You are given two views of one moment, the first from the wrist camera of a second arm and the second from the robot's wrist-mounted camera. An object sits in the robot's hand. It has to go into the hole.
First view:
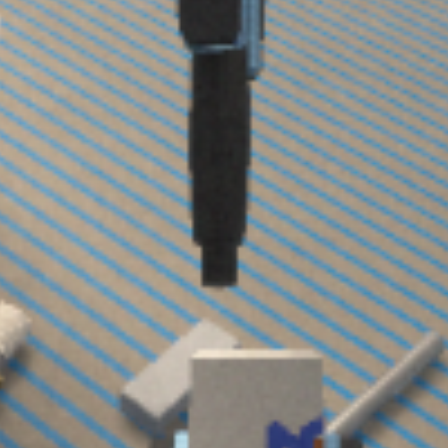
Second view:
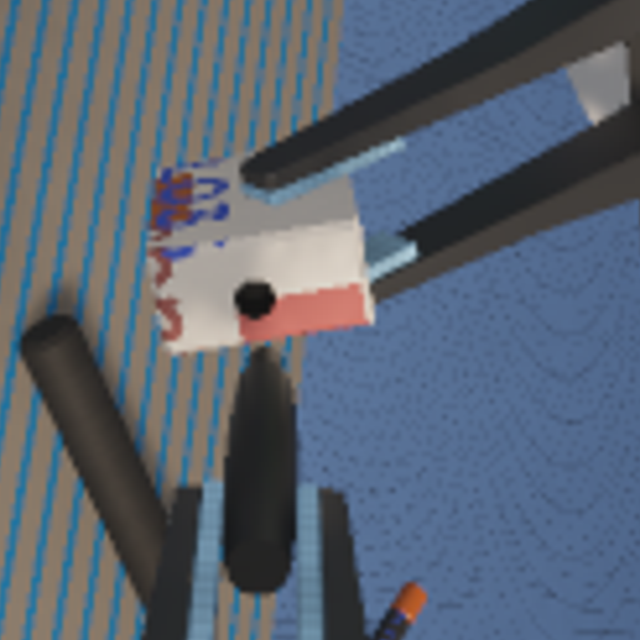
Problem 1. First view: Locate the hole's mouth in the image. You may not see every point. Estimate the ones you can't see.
[249, 359]
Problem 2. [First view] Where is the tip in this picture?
[218, 284]
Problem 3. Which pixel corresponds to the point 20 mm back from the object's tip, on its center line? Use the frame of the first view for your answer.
[219, 150]
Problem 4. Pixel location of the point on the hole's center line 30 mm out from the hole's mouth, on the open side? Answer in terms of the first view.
[251, 151]
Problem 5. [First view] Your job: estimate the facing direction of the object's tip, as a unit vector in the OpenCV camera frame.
[0.01, 0.93, -0.37]
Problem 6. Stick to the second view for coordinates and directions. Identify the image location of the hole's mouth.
[255, 299]
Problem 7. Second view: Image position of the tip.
[265, 361]
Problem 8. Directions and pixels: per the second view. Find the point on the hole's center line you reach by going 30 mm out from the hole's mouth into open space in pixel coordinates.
[260, 409]
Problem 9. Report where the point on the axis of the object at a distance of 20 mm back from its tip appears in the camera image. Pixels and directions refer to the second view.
[262, 443]
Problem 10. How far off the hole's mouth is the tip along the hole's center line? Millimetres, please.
10.2 mm
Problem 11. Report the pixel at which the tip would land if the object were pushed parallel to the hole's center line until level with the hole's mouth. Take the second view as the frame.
[263, 326]
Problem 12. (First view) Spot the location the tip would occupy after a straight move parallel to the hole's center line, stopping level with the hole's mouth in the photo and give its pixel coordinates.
[217, 358]
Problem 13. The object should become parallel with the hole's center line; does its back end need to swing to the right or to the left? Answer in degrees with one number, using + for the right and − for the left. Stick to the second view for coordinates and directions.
3
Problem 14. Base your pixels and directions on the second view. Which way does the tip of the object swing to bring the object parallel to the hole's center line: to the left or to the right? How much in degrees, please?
left, 3 degrees
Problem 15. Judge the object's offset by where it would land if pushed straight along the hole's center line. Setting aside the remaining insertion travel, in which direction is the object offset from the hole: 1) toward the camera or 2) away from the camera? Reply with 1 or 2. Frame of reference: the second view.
2
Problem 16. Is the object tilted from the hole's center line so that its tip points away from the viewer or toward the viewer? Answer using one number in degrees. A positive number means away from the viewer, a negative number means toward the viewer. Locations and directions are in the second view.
-1
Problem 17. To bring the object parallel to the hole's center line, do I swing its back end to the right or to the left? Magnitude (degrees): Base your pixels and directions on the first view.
right, 1 degree
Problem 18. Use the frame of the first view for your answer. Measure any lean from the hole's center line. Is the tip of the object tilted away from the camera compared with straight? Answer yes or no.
no
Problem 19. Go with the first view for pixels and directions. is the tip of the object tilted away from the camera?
no
